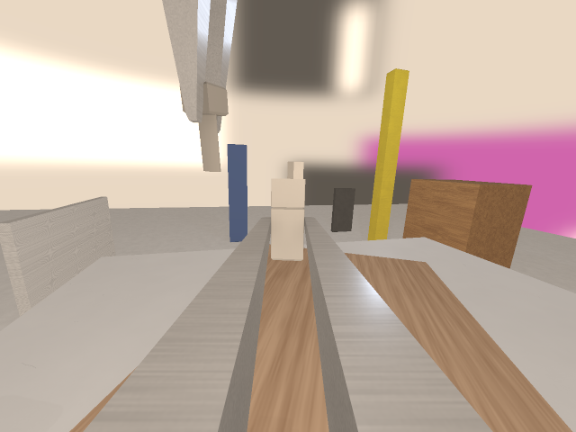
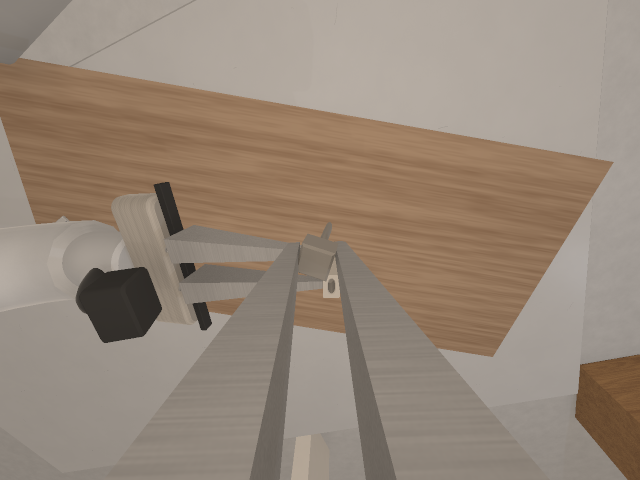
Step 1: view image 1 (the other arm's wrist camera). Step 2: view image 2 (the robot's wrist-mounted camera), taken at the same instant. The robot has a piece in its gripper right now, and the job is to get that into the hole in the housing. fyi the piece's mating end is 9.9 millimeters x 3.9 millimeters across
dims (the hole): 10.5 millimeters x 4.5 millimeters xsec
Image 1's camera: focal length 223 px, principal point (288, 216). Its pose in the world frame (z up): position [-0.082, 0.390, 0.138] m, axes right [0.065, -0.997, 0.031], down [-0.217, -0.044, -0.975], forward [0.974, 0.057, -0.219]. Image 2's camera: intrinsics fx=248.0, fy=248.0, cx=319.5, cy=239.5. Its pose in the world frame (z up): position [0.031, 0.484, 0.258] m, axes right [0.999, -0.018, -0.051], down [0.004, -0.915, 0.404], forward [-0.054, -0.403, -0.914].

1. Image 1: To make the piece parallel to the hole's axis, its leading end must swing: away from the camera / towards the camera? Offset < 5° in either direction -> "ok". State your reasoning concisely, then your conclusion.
Leading end at (212, 171)
30 mm back along its center line: (205, 103)
If it were straight, that would be at (210, 106)
The difference has a component of 4.9 px towards the camera
At about 0.83 px/mm, that's 4.9 / 0.83 = 5.9 mm
Its tail end leans asin(5.9 / 30) = 11° that way, so its leading end points away from the camera
So: Towards
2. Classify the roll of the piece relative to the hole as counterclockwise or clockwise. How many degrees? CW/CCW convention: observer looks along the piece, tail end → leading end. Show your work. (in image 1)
Across its leading end, its midline runs from (204, 170) to (220, 171)
Matched to the hole, that would run from (202, 170) to (221, 171)
So it's rolled about 16° clockwise
So: Clockwise, 16°
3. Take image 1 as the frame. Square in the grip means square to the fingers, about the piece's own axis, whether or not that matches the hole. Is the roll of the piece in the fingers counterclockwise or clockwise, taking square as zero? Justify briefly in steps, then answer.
Across its leading end, its midline runs from (204, 170) to (220, 171)
Square in the fingers, that would run from (202, 170) to (221, 171)
So it's rolled about 16° clockwise
So: Clockwise
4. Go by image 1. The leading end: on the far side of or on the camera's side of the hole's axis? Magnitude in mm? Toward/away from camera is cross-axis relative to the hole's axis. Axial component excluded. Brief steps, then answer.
Image 1: leading end at (212, 171), hole at (288, 179)
Image 2: leading end at (327, 230), hole at (331, 286)
Let g be the gap along the axis, d the offset away from image 1's camera, and s the offset to the right in image 1
s ≈ -37.4 mm
In image 1 it looks 3.2 mm out along the axis: 1.0 g - 0.02 d = 3.2
In image 2 it looks 1.4 mm across the axis (right is positive): 0.99 d + 0.13 s = 1.4
Solving: g = 3.3 mm, d = 6.3 mm
So: Far side, 6.3 mm
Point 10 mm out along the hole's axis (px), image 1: (289, 158)
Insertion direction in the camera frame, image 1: [-0.02, 0.99, 0.15]
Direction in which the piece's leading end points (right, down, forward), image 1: [-0.02, 0.94, 0.34]
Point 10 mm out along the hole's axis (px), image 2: (332, 296)
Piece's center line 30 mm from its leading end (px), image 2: (317, 255)
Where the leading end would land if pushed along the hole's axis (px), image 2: (327, 228)
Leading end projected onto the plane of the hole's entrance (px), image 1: (212, 177)
